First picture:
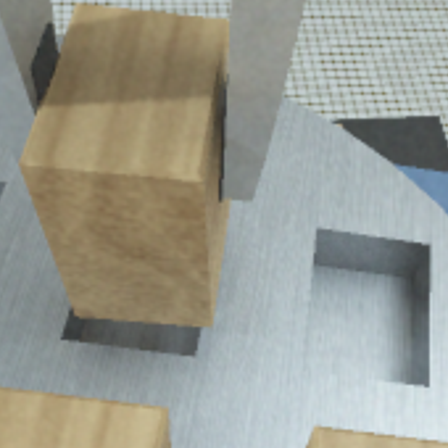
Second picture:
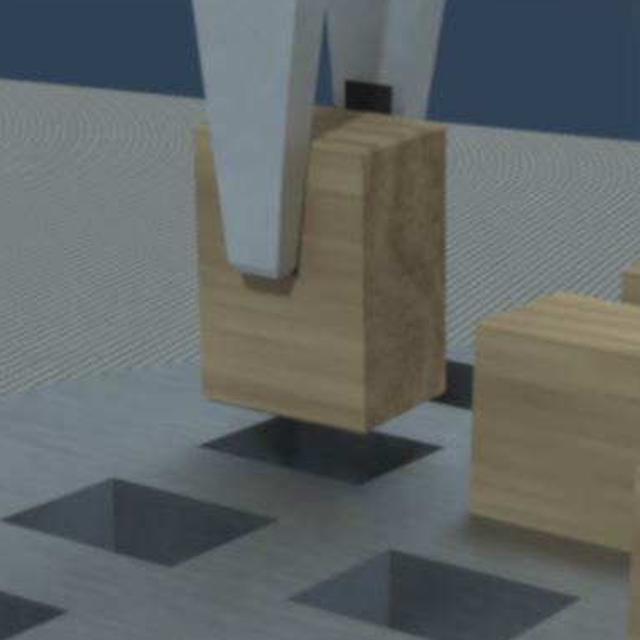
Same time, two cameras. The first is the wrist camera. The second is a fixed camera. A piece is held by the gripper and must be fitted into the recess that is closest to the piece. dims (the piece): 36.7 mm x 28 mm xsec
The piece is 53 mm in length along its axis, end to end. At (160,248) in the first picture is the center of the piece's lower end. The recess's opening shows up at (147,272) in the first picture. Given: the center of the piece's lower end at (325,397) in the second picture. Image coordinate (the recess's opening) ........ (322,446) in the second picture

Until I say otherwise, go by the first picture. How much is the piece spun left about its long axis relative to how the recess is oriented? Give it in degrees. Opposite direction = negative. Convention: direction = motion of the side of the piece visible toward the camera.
-2
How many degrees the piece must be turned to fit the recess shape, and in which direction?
2° clockwise
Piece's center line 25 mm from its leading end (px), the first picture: (150,182)
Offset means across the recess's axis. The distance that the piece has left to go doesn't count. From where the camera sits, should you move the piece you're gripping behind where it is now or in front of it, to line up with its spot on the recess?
In front
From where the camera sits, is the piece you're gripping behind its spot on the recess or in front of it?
Behind
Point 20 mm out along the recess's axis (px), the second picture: (324,346)
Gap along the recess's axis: 9 mm
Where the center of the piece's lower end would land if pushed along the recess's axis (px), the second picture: (324,441)
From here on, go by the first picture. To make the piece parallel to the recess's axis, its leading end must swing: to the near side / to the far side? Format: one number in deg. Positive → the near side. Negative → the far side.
-1
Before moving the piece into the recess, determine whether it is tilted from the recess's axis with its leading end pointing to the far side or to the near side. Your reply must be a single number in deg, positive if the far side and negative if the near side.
-1
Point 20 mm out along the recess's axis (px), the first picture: (143,225)
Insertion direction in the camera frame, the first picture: [-0.16, 0.58, 0.80]
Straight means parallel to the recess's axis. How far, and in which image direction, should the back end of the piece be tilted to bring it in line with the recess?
3° to the right
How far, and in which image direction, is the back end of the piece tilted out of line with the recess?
3° to the left
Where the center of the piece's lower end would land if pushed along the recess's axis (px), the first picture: (161,268)
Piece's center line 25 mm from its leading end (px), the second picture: (323,272)
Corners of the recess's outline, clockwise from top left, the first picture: (104,196), (223,214), (195,357), (60,339)
